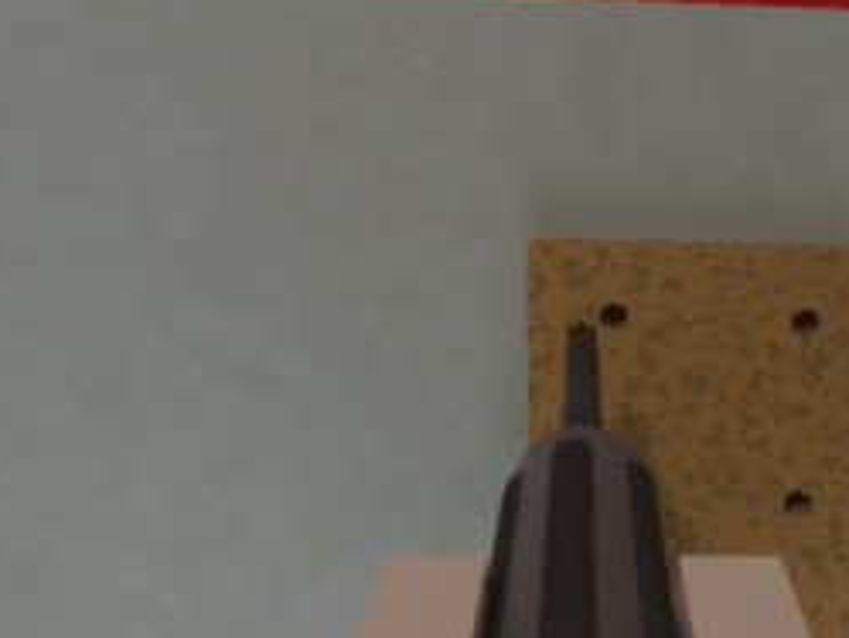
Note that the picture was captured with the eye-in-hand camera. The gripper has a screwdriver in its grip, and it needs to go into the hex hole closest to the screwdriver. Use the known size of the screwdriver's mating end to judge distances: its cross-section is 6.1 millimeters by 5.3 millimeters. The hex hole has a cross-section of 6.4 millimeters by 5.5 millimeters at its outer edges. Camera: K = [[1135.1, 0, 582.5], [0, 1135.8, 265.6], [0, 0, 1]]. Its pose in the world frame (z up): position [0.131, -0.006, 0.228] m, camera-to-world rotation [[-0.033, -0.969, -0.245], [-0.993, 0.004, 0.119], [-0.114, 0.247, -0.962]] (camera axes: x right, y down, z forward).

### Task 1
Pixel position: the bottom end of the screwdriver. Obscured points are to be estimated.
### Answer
[582, 335]
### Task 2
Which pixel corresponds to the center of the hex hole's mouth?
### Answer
[613, 318]
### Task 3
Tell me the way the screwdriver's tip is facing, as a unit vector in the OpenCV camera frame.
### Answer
[0.00, -0.20, 0.98]
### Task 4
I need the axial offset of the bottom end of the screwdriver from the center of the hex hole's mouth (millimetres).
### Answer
18.8
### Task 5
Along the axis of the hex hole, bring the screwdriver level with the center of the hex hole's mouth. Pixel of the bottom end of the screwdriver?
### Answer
[592, 307]
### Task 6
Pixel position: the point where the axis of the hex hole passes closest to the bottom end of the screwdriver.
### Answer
[604, 347]
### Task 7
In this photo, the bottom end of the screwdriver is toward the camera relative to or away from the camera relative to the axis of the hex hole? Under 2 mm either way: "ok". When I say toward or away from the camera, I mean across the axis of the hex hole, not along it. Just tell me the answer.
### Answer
ok
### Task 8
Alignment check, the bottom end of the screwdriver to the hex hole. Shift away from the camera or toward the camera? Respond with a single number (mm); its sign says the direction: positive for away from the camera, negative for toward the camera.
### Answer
0.7
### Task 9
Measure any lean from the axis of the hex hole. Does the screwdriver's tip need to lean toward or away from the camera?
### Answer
It needs to lean toward the camera.
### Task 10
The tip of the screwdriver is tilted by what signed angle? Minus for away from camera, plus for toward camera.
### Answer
-4.5°
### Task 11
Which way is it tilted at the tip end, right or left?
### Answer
left
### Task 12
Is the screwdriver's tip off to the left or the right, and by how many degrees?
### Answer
The left, 5.4°
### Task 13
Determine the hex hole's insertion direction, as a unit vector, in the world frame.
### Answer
[0.00, 0.00, -1.00]
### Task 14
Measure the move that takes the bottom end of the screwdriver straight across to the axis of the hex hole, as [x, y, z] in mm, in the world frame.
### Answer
[-2.3, -4.2, 0.0]
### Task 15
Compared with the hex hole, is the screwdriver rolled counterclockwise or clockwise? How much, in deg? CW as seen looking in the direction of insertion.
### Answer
Unclear from this view: somewhere between 16.0° clockwise and 13.0° counterclockwise. A closer look or another angle would help.
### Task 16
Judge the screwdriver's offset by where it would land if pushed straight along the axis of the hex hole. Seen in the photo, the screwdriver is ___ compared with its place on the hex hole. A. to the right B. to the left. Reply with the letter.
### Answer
B
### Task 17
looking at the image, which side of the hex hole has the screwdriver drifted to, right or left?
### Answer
left
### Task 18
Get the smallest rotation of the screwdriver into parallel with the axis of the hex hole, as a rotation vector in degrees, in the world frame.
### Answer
[-7, -2, 0]
